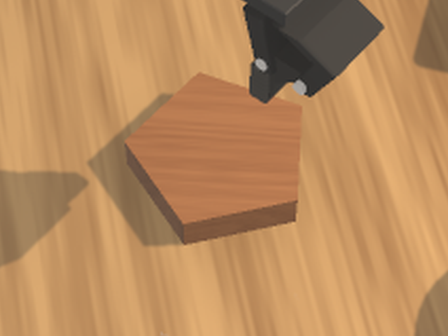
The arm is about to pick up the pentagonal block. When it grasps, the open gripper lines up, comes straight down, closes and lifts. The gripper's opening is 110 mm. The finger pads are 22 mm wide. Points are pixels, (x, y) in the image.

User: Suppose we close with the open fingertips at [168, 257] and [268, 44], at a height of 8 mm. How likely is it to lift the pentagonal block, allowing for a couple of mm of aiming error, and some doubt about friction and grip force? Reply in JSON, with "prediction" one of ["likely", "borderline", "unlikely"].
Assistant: {"prediction": "likely"}
